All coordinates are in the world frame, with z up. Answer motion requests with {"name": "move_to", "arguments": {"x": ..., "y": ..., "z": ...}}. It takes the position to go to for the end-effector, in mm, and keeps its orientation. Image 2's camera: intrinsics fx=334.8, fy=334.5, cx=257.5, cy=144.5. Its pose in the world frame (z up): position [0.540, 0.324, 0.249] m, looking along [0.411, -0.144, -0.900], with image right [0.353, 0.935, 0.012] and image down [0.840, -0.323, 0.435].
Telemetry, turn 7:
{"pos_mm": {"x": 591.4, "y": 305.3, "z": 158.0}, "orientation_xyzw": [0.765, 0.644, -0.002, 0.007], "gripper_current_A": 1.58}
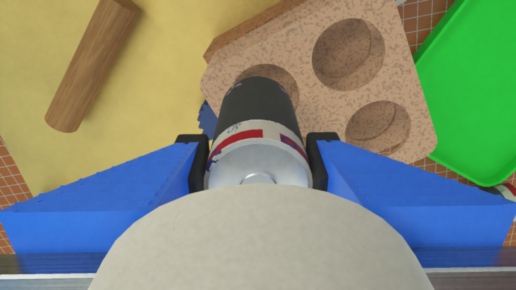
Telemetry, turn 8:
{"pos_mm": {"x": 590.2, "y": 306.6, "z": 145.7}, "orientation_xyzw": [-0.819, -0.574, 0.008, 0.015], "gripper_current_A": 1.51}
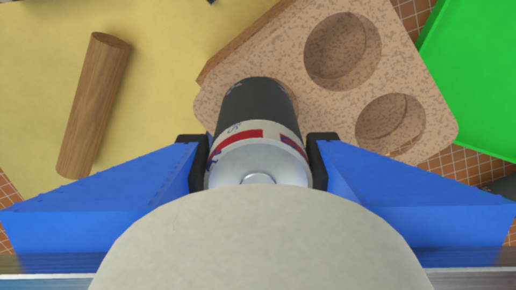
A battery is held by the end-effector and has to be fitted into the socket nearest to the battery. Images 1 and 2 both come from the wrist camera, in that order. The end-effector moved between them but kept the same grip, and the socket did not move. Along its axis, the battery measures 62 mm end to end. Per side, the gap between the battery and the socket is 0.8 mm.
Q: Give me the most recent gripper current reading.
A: 1.51 A
